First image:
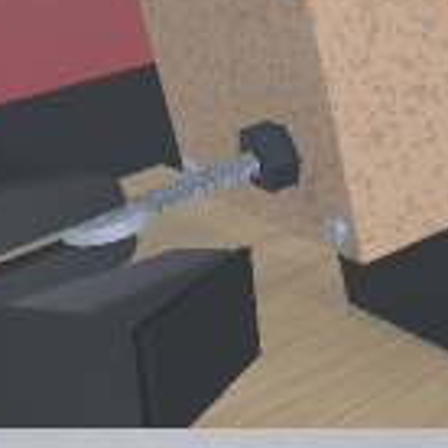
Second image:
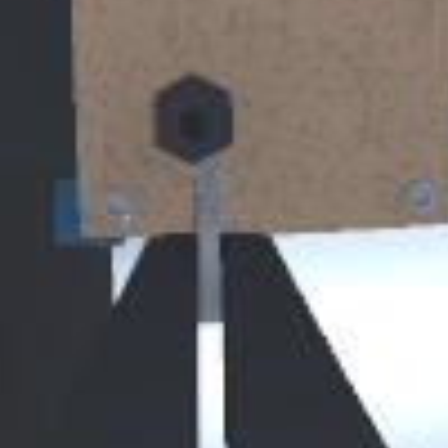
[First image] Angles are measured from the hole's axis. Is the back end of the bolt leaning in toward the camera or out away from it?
toward

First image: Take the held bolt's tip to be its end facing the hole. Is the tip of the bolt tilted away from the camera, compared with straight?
Yes

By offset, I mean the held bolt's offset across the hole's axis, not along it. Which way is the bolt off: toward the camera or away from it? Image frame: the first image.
Toward the camera, 5.9 mm.

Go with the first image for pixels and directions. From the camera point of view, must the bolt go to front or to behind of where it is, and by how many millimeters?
To behind, 5.9 mm

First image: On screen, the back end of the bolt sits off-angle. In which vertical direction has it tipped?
Down

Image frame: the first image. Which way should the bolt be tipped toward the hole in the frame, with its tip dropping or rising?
dropping

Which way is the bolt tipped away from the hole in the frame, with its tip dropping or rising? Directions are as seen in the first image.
rising
